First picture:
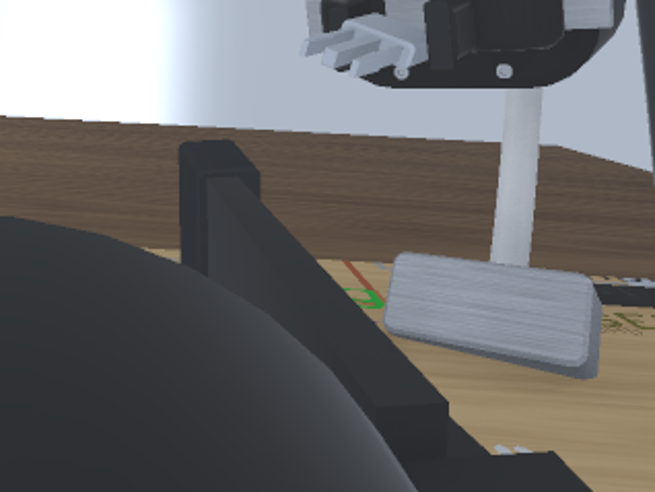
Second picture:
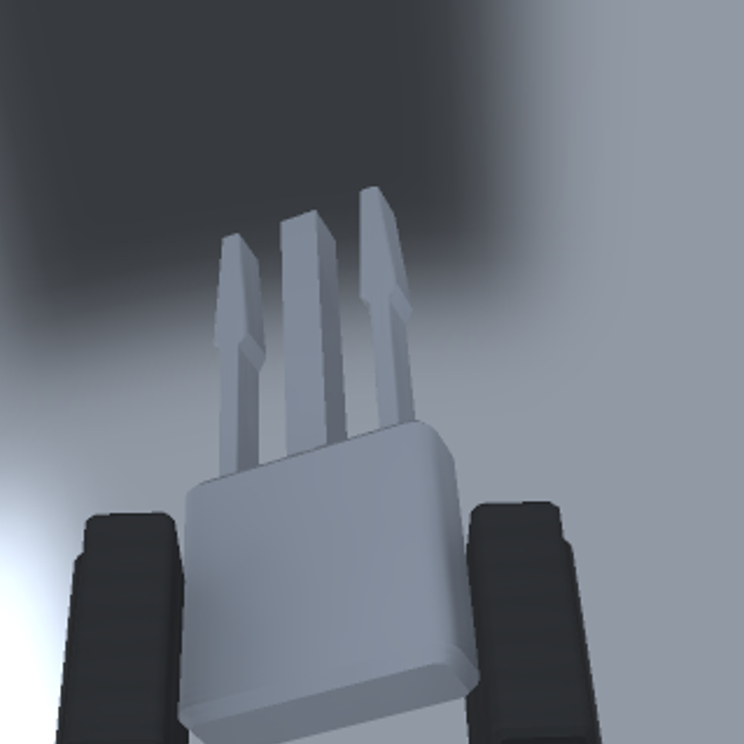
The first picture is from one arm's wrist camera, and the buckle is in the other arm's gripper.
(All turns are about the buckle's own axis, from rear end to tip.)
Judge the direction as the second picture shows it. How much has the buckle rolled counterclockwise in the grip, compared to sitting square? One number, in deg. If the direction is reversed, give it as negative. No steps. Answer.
23
